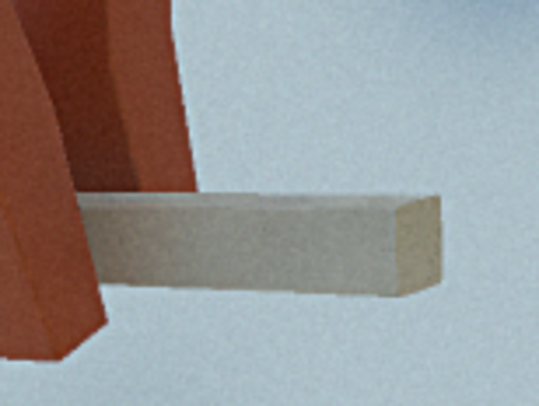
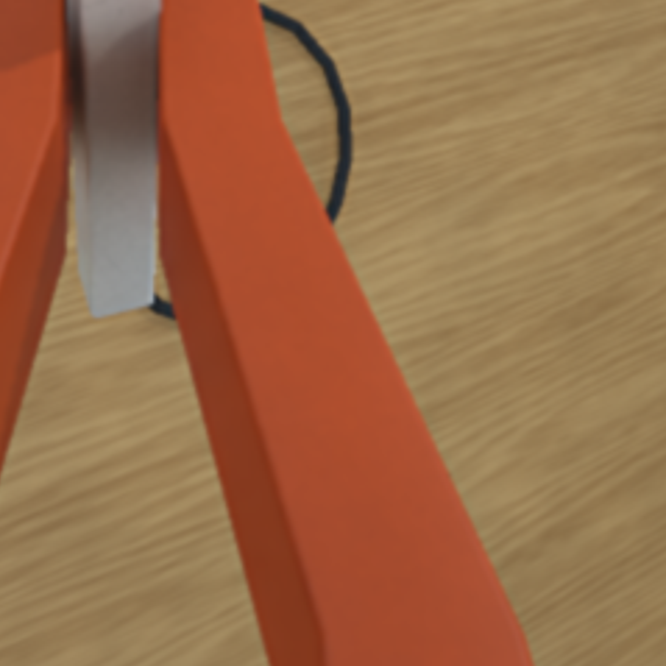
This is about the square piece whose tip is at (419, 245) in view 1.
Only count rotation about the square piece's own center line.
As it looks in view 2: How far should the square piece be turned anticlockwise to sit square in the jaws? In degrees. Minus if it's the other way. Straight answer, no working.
-16

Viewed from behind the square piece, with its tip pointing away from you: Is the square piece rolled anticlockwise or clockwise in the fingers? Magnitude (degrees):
16° anticlockwise

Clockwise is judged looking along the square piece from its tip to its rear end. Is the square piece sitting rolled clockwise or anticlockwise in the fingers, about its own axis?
clockwise
